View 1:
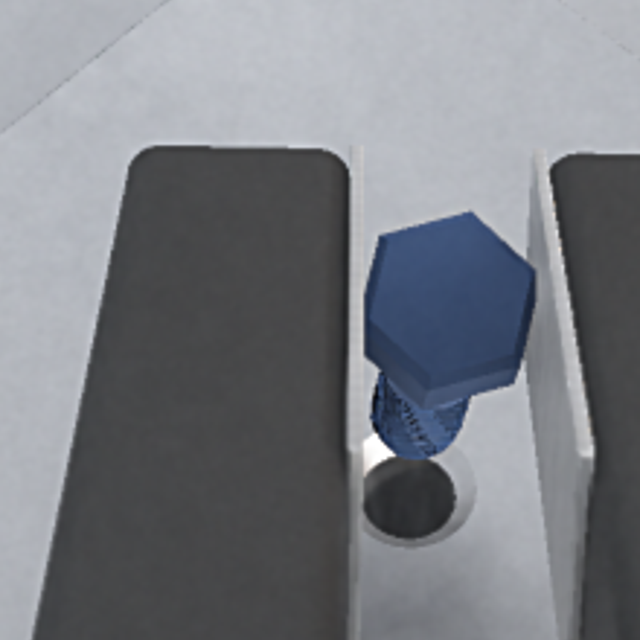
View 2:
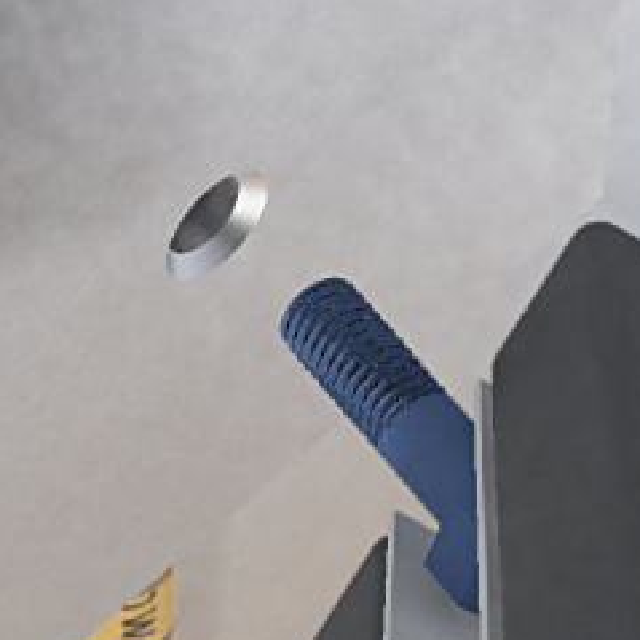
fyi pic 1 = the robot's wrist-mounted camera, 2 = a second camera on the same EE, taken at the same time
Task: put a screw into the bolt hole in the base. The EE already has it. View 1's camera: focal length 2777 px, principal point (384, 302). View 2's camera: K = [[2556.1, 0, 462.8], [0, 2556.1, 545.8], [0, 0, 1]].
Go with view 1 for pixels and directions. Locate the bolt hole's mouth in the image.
(408, 487)
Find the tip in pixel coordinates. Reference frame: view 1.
(415, 416)
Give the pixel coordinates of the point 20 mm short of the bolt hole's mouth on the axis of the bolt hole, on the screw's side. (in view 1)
(424, 331)
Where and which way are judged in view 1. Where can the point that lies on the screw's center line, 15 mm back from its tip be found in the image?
(435, 349)
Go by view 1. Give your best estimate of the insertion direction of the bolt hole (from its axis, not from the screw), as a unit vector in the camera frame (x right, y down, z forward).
[-0.04, 0.53, 0.85]
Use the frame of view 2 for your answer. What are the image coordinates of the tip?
(316, 311)
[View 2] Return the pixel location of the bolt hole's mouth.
(217, 225)
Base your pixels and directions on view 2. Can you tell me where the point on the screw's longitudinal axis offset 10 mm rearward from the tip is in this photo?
(400, 407)
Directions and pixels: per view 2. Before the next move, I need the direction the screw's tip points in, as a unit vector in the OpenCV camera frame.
[-0.56, -0.66, 0.51]
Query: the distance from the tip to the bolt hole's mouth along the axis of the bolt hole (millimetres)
9.5
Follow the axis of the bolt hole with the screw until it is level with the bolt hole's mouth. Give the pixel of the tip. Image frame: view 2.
(217, 225)
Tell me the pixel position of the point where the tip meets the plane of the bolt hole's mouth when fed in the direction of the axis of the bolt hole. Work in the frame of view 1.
(408, 486)
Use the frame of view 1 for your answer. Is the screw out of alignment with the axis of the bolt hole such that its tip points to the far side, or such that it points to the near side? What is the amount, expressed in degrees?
14° to the far side
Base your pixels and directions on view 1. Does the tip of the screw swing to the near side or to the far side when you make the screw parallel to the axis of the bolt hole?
Near side
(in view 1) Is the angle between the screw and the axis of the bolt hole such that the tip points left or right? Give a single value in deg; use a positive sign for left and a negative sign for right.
3
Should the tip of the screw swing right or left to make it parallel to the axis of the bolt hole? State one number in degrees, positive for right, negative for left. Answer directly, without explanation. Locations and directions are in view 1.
3
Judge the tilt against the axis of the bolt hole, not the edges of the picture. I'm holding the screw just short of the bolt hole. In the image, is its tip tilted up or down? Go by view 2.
Up
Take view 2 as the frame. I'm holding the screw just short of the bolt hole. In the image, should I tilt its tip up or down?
Down
